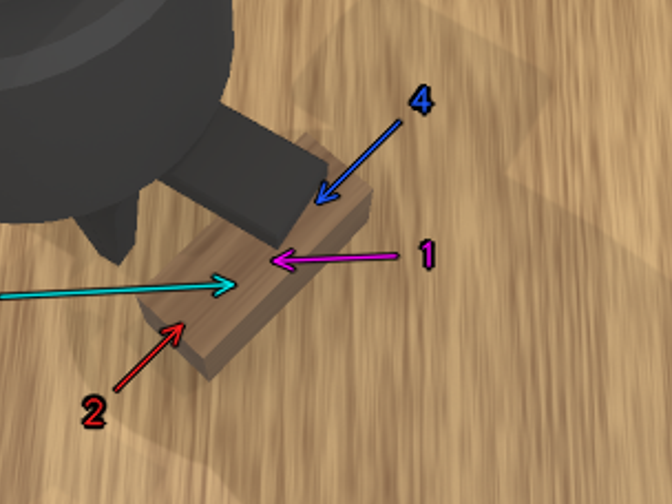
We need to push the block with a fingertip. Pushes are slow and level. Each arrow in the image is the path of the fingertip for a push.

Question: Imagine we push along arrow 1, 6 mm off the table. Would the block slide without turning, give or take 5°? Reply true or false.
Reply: false
